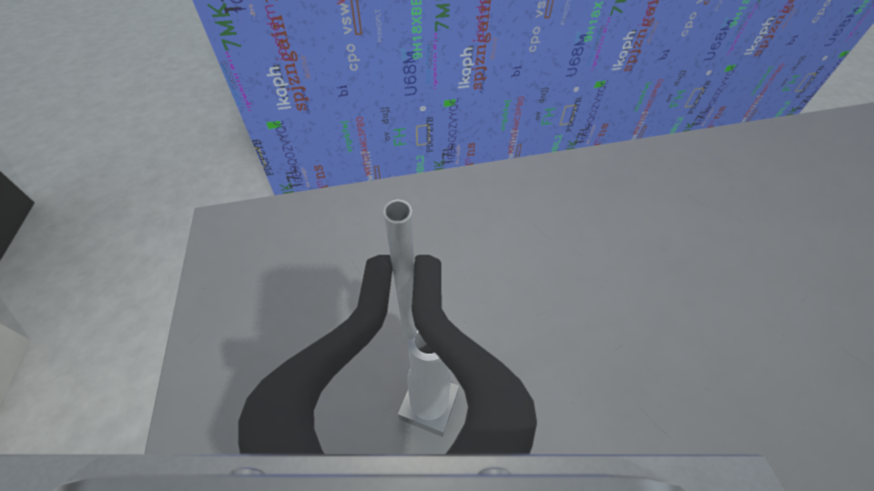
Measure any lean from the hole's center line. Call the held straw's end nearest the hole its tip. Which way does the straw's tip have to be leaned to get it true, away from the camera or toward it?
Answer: Toward

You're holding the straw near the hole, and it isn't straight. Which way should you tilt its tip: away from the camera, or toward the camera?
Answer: toward

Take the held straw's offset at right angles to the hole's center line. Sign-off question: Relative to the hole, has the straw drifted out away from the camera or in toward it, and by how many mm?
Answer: Out away from the camera, 1.8 mm

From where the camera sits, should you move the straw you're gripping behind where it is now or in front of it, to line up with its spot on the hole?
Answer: In front

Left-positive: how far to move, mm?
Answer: -7.9 mm

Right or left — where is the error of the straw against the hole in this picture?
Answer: Left

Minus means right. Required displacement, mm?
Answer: -7.9 mm
